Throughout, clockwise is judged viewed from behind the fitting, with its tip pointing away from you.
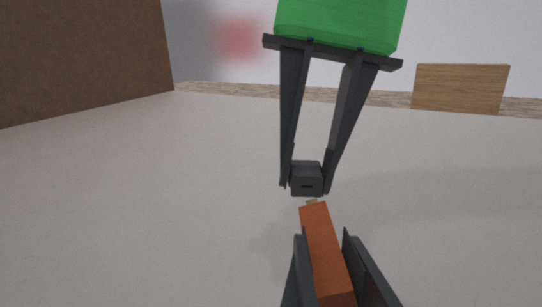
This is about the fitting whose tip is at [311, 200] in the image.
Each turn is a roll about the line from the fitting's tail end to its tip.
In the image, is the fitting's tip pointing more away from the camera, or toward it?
Away
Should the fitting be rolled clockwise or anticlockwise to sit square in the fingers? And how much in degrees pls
Clockwise, 18.0 deg
